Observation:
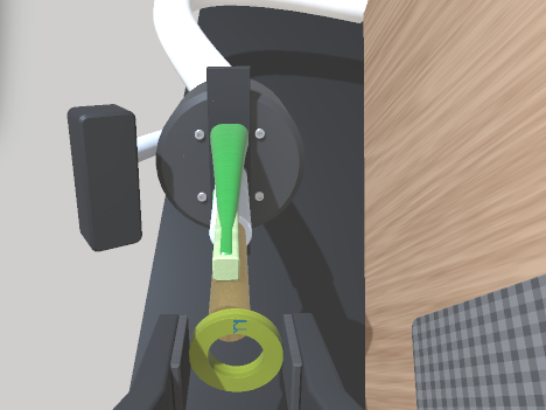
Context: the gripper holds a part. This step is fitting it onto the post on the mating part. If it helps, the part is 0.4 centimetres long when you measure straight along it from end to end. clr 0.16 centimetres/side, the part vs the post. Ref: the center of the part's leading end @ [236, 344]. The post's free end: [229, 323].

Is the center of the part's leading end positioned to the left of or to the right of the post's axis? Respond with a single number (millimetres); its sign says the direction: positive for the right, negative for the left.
1.7

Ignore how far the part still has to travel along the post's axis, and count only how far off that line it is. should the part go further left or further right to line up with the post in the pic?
further left

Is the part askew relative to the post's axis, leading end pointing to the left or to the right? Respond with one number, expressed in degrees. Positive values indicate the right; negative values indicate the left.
0

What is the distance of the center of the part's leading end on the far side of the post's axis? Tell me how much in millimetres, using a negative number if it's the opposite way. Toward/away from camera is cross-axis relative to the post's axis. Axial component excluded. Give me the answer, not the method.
5.9

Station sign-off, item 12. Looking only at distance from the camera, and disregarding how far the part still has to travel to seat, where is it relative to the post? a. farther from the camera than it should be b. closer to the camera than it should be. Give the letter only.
a
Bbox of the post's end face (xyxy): [207, 305, 250, 341]
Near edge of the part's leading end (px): [236, 307]
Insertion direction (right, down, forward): [0.02, -0.37, 0.93]
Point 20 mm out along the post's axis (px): [228, 384]
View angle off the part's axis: 42°
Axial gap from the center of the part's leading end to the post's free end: 0.6 mm
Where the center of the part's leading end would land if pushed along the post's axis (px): [236, 343]
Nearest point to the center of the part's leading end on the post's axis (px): [229, 325]
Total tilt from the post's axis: 2°
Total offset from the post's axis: 6.1 mm
